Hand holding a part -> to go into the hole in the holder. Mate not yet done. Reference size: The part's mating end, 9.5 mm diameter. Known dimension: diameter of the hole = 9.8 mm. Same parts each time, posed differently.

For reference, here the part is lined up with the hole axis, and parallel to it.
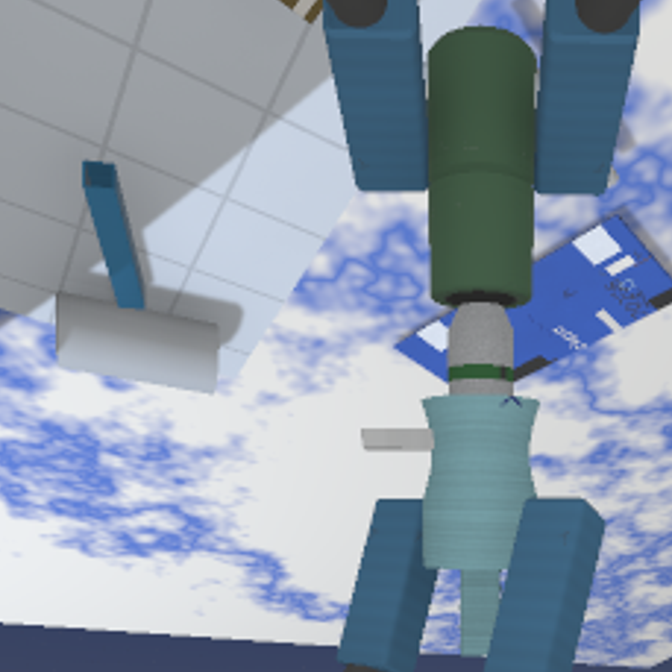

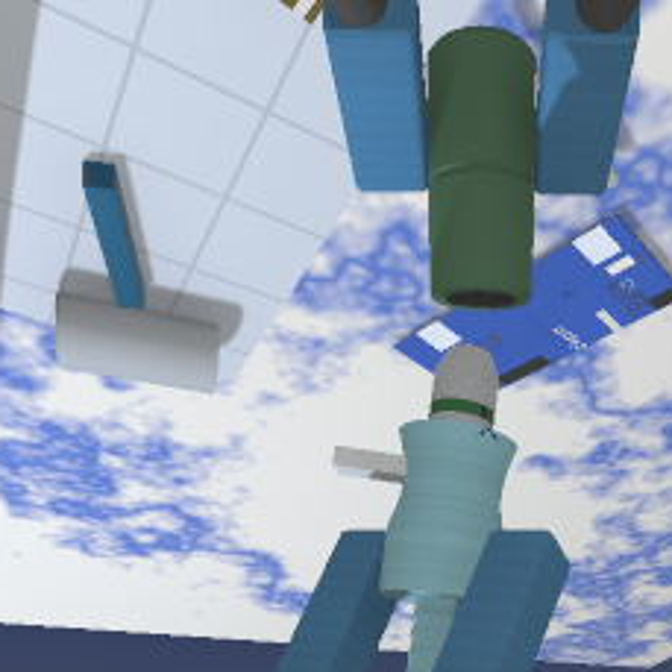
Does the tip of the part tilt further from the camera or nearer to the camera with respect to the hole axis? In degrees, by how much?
further, 13 degrees

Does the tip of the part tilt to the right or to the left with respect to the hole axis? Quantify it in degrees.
right, 7 degrees
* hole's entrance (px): (481, 299)
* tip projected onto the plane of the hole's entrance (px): (469, 301)

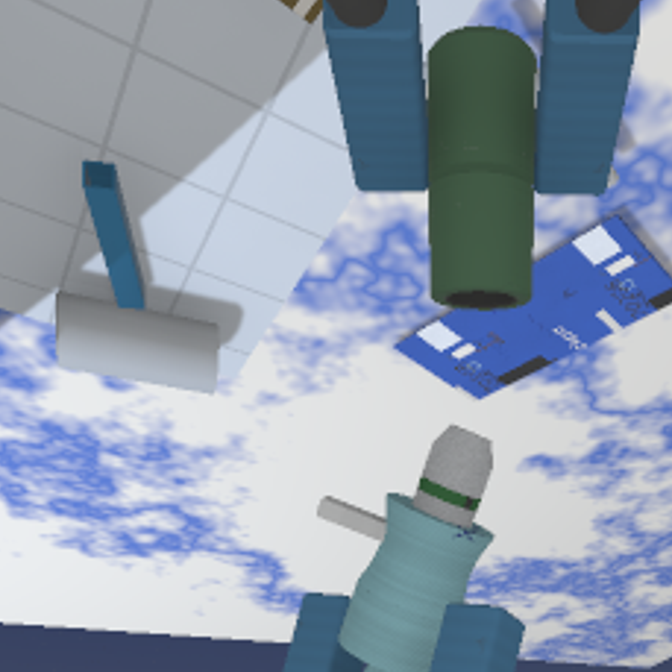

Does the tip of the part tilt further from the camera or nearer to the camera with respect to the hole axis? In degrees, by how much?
nearer, 7 degrees

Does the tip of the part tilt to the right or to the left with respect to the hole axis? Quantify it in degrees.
right, 21 degrees
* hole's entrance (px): (481, 299)
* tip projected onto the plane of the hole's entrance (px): (470, 297)
